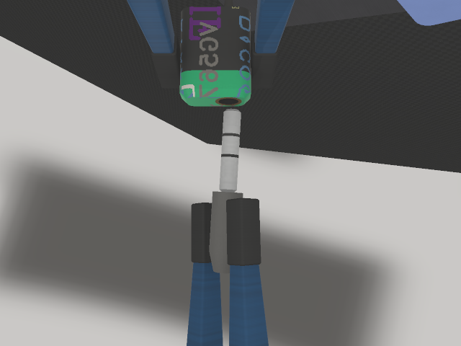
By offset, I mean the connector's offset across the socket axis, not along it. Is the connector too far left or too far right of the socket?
right

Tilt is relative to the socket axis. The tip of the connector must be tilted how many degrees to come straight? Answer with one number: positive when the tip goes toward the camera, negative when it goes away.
-3.9°

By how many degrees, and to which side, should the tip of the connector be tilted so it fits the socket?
3.2° to the left

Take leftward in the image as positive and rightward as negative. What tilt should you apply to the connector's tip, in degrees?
3.2°

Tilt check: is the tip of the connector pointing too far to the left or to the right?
right

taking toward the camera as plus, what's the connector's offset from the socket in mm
-6.0 mm

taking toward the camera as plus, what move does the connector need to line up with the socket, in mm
+6.0 mm

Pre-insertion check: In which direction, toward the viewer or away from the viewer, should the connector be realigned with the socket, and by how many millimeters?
Toward the viewer, 6.0 mm
